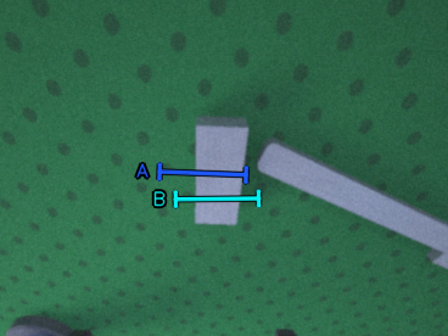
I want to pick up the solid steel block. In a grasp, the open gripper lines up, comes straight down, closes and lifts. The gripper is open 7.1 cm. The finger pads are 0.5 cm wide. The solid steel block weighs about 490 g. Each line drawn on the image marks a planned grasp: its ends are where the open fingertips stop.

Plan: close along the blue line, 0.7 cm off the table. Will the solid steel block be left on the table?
No.
